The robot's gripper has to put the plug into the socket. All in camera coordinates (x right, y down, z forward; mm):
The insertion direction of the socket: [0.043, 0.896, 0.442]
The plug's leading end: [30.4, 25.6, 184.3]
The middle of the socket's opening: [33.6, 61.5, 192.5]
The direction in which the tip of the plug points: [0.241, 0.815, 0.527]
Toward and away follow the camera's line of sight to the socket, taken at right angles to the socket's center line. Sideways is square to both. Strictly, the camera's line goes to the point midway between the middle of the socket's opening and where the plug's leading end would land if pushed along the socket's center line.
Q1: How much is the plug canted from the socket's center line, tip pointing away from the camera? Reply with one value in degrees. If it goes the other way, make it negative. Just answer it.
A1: 8.5
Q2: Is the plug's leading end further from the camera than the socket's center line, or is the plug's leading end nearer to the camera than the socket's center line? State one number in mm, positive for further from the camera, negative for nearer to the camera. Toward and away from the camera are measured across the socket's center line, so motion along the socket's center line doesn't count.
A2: 8.1
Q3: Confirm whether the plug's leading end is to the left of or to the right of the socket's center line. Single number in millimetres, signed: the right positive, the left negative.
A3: -3.1
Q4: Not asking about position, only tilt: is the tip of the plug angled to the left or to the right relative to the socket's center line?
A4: Right
